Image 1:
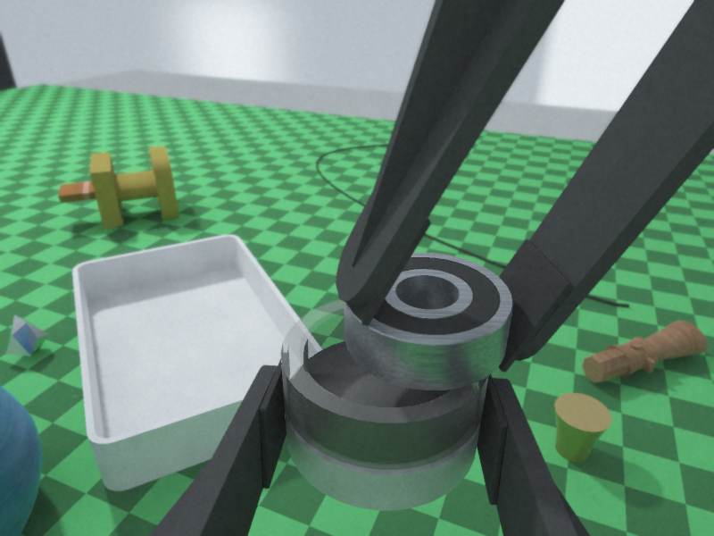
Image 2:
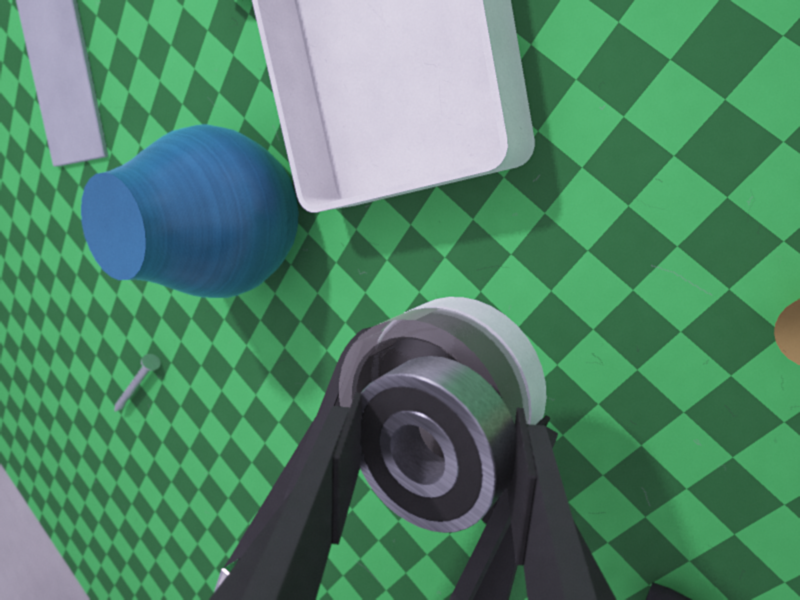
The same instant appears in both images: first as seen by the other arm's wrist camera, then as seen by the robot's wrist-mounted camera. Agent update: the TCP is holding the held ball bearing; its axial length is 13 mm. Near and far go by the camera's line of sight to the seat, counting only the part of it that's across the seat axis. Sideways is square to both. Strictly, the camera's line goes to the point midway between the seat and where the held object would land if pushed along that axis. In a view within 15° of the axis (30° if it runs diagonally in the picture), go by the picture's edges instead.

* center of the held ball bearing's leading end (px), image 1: [424, 334]
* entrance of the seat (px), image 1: [384, 347]
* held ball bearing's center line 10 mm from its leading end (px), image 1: [426, 302]
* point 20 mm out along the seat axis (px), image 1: [387, 279]
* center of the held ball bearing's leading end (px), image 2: [444, 431]
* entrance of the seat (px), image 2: [416, 414]
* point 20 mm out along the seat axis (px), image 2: [374, 445]
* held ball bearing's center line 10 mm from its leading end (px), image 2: [423, 449]
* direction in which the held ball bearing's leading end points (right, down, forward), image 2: [0.56, -0.24, 0.79]
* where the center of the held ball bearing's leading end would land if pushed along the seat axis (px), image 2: [449, 427]
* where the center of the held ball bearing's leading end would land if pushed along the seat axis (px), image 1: [423, 344]
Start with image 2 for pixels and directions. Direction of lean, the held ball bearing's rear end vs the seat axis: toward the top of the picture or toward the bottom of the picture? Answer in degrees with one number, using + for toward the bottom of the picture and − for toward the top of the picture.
0
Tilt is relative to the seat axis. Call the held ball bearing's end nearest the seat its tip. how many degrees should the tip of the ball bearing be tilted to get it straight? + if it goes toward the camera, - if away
-2°
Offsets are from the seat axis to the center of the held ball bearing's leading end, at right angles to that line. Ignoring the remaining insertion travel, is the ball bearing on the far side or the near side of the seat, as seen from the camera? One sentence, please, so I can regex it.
It is on the near side.
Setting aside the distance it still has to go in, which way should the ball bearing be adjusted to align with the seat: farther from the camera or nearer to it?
Farther
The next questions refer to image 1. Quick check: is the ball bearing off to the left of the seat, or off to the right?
It's off to the right.
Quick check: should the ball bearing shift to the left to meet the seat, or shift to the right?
It should shift to the left.
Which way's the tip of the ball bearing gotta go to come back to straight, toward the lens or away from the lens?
Toward
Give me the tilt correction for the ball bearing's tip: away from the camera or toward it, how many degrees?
Toward the camera, 2°
